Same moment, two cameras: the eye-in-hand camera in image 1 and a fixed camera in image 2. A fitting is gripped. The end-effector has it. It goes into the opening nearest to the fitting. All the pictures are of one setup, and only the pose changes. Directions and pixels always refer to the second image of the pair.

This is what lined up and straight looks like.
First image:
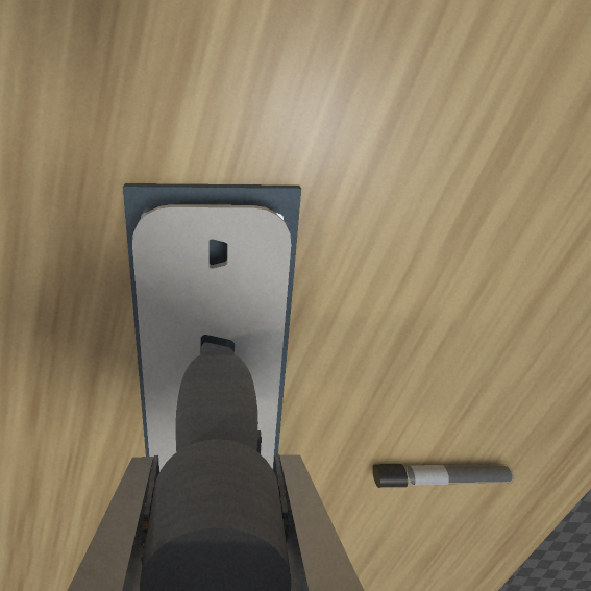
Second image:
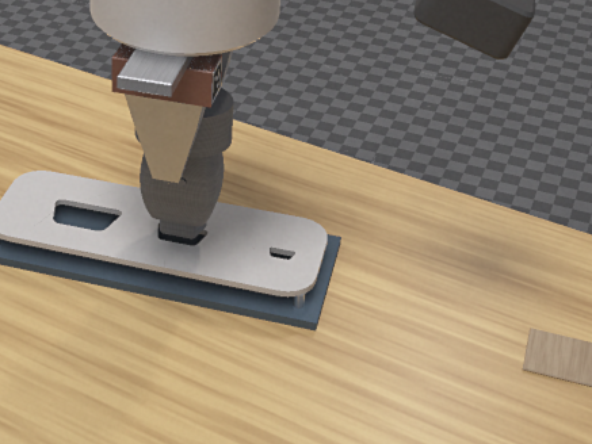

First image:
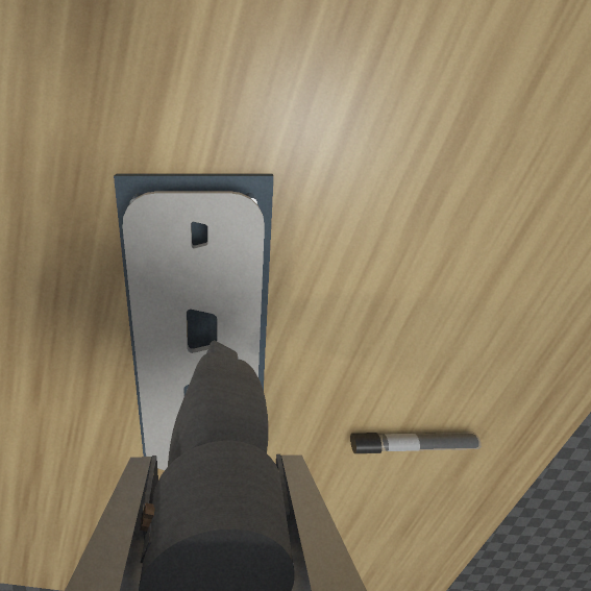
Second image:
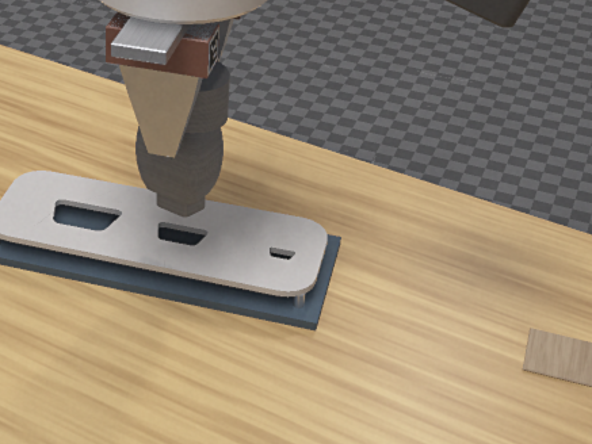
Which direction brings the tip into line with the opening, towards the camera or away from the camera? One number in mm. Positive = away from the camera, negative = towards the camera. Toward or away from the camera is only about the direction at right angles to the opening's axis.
+7.1
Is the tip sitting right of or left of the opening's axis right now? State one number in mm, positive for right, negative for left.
-1.5
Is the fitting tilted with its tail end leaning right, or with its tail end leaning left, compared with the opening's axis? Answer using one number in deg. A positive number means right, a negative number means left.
0
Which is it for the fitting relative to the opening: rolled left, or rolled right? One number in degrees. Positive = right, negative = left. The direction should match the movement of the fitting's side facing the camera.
-19
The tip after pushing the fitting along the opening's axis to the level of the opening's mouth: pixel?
(176, 243)
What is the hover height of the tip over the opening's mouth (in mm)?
21.2
